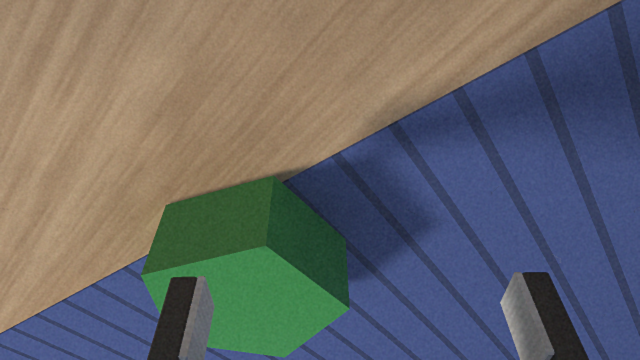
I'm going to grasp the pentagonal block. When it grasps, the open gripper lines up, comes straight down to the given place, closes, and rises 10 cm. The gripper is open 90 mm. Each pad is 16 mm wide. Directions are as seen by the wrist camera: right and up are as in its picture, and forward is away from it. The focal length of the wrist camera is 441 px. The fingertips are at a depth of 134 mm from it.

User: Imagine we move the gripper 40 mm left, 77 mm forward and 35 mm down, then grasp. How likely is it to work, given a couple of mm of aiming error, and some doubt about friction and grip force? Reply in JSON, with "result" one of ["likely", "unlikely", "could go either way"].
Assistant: {"result": "unlikely"}
